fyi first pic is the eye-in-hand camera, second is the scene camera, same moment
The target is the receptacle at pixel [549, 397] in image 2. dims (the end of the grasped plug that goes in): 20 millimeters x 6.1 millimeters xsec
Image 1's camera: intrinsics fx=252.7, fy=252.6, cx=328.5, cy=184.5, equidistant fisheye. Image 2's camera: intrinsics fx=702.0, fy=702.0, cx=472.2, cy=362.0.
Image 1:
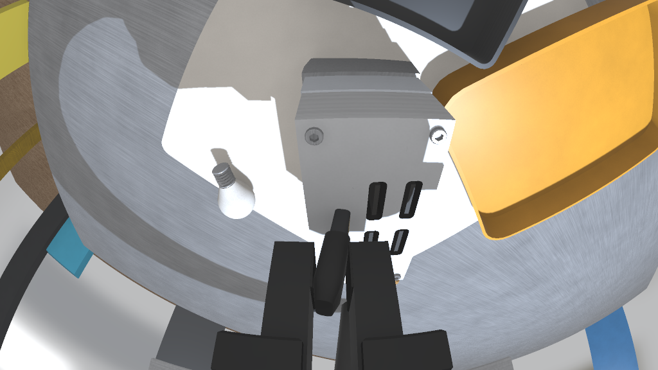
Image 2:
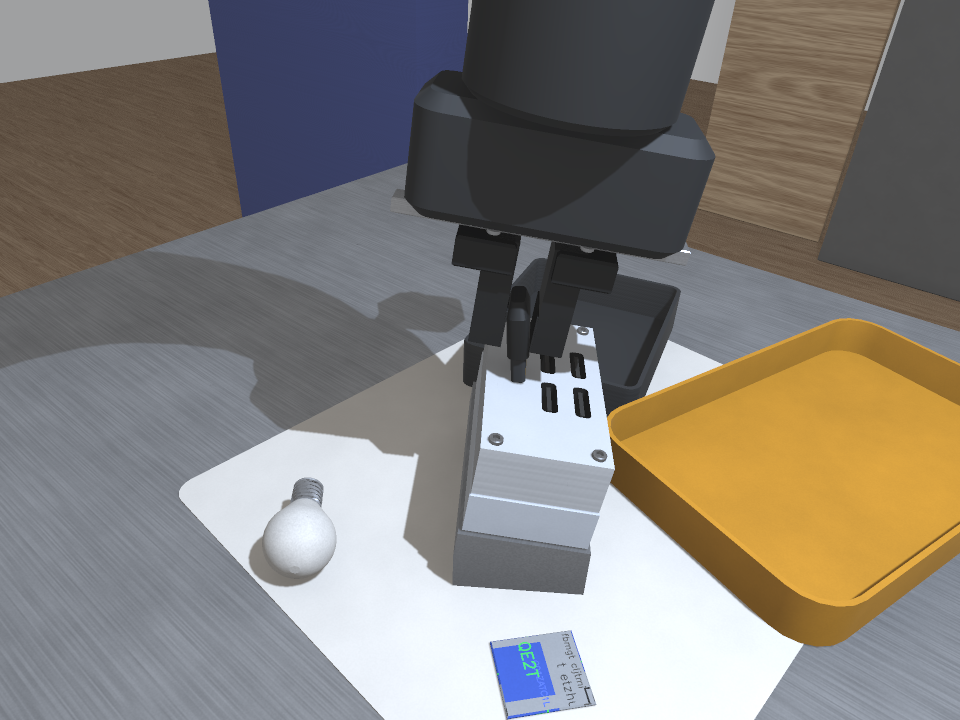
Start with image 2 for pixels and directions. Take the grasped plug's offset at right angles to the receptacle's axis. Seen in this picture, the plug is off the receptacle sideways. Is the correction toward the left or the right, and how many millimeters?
Toward the right, 15.2 mm

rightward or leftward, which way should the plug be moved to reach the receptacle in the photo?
rightward

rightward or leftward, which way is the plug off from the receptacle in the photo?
leftward

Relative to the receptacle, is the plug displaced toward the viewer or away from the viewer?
Away from the viewer

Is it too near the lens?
No

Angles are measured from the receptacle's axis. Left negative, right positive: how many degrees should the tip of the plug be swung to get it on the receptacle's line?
-11°

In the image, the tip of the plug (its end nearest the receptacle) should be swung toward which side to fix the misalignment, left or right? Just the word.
left
